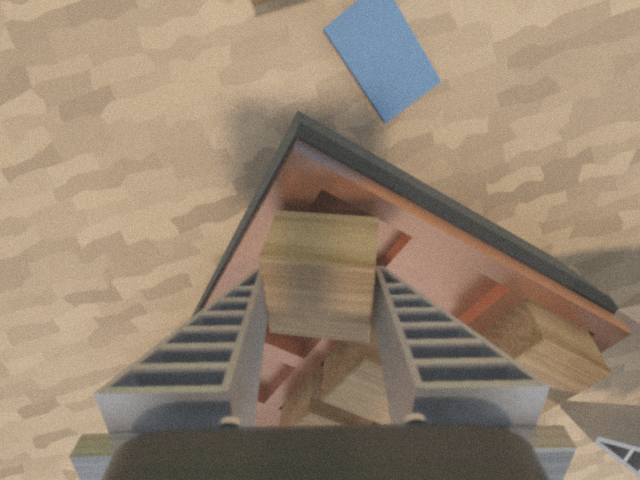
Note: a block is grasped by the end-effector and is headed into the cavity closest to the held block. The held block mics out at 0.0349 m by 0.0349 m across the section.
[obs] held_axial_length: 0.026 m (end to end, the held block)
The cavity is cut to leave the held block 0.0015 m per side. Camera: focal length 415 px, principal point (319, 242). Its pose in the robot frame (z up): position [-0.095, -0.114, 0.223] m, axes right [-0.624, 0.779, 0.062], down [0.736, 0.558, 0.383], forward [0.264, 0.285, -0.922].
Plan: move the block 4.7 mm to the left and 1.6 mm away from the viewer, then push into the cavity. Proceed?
No. That move goes the wrong way. Swing the block's back end 4° to the right and 3° toward the viewer, pivoting on its leading end. Twist it 30° clockwise, as seen from its back end. Move the block 4.7 mm to the right and 1.6 mm away from the viewer. Then guide it straight in.
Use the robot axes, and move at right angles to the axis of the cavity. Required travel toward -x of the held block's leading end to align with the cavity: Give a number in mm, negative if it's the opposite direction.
1.4
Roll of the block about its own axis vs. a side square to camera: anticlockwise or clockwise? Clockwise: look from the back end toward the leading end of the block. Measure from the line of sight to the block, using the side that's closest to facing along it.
anticlockwise
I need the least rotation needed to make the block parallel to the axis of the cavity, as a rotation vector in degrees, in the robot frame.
[-1, -5, 1]
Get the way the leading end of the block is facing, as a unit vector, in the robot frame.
[-0.36, -0.03, -0.93]
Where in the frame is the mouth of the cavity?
(340, 249)
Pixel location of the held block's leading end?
(328, 251)
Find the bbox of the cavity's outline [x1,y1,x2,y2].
[274, 188, 412, 300]
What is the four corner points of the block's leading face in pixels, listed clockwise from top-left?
(279, 211), (376, 217), (371, 287), (287, 279)
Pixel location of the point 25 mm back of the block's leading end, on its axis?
(317, 302)
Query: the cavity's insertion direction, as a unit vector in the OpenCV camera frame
[0.08, -0.60, 0.80]
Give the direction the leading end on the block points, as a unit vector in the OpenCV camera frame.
[0.15, -0.64, 0.76]
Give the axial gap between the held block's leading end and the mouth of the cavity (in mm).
3.5 mm
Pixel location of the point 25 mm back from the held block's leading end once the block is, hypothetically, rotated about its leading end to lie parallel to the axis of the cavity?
(323, 299)
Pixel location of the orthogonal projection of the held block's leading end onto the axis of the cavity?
(340, 255)
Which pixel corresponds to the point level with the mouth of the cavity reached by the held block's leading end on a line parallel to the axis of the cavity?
(328, 245)
